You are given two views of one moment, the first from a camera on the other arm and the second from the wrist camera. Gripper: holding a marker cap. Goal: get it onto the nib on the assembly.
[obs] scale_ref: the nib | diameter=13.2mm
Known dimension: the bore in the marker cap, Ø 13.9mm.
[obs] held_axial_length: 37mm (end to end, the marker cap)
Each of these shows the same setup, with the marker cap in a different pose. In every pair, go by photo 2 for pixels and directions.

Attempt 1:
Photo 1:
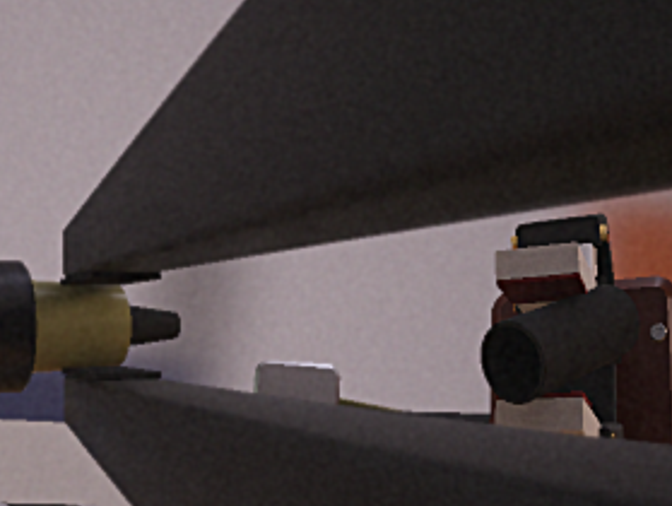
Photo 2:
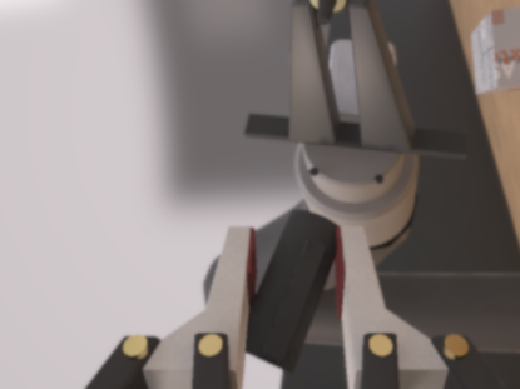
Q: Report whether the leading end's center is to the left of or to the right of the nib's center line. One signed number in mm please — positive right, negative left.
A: 9
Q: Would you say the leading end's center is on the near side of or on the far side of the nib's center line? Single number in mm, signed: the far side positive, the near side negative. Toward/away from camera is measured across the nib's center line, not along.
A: 8
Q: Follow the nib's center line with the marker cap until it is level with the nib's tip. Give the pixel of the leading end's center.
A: (348, 40)
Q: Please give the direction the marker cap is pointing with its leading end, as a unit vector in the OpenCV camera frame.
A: [0.38, -0.81, 0.45]

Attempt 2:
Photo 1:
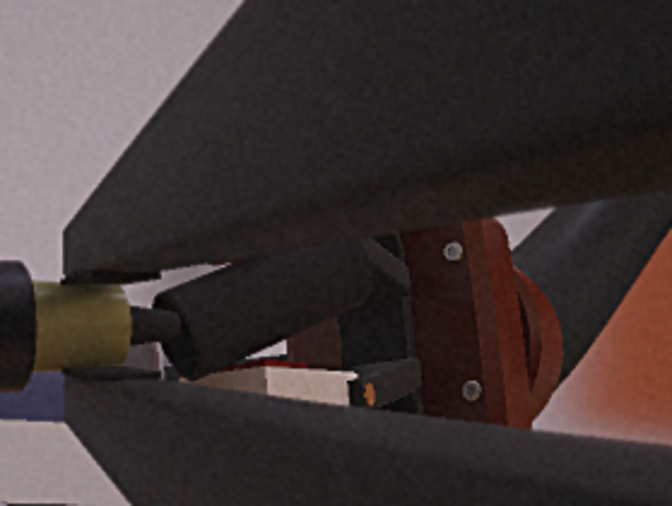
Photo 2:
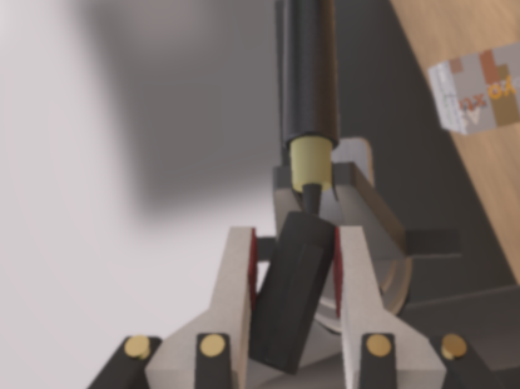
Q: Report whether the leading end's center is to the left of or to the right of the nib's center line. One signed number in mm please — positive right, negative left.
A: 1
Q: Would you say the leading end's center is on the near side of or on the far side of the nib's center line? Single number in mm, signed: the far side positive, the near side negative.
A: -11
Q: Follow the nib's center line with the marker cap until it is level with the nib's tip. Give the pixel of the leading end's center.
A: (314, 204)
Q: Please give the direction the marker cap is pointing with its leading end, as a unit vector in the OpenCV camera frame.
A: [0.34, -0.86, 0.38]

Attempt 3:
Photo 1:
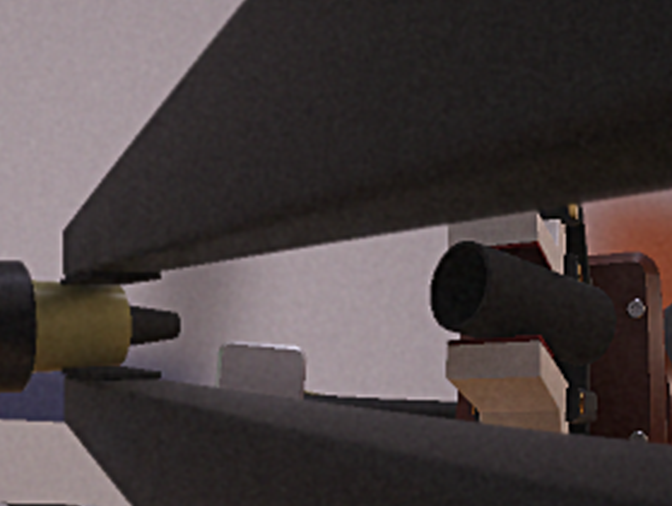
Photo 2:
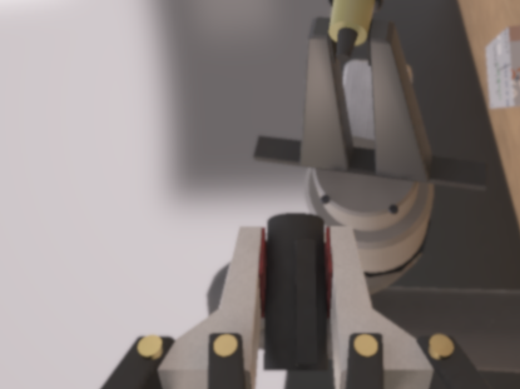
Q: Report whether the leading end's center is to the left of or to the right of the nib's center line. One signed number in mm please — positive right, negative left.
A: -4
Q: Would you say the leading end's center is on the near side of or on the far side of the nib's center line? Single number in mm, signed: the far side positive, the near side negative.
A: 11
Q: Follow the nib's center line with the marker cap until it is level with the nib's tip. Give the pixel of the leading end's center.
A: (326, 74)
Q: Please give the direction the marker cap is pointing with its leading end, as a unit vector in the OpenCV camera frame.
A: [0.00, -0.88, 0.47]
